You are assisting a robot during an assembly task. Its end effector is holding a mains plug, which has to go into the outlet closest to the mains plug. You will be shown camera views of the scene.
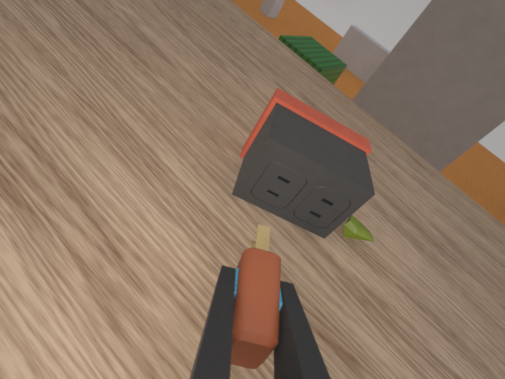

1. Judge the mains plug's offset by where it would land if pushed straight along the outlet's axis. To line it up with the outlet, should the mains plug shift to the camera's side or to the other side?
the camera's side
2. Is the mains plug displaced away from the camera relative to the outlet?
Yes
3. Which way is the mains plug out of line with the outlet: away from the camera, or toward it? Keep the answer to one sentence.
It is out of line away from the camera.
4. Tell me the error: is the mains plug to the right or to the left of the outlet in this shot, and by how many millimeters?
To the left, 5.1 millimeters
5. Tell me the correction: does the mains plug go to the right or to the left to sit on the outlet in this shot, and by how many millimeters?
To the right, 5.1 millimeters
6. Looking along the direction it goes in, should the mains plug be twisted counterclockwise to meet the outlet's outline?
No.
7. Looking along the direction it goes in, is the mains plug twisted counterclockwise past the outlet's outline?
Yes.
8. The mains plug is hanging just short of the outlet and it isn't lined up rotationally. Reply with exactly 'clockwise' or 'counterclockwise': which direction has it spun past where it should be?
counterclockwise
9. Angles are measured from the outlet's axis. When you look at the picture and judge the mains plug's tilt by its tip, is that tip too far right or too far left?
The tip is too far left.
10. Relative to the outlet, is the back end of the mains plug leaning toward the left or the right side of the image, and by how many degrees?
Toward the right side, 3.2 degrees
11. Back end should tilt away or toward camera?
away
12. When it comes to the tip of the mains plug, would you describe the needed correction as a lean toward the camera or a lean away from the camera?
Toward
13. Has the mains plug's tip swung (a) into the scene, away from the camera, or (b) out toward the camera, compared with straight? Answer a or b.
a
